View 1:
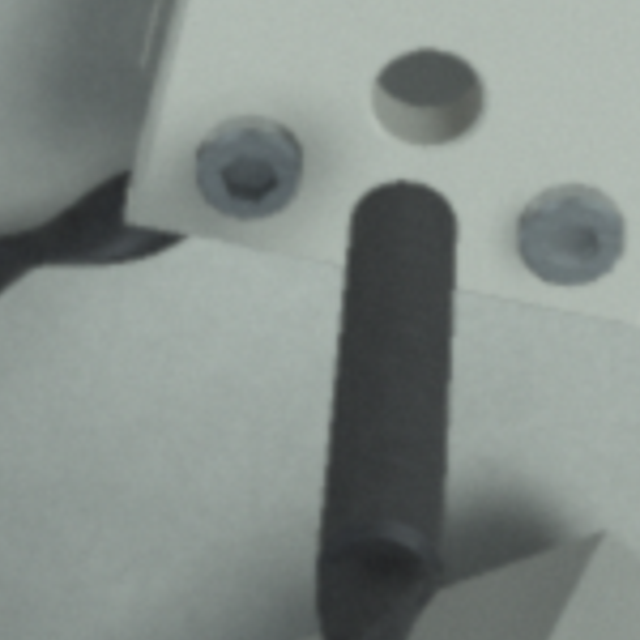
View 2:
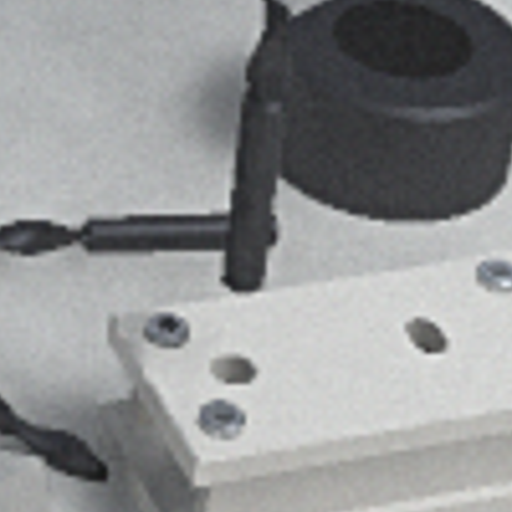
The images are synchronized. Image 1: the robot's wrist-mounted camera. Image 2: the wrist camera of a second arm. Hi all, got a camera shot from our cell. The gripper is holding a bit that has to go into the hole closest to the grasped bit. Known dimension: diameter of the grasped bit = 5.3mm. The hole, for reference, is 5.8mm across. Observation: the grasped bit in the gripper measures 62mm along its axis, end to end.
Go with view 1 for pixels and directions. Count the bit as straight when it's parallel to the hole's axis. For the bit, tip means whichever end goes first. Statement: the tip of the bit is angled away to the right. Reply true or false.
true
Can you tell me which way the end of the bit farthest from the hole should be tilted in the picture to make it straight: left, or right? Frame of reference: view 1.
Right
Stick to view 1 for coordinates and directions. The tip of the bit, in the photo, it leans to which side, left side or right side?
right
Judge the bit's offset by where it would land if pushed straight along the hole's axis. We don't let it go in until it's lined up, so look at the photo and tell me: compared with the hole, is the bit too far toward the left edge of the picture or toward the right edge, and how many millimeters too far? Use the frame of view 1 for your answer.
Toward the left edge, 1.3 mm
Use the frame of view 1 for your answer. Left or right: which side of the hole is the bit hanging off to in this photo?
left
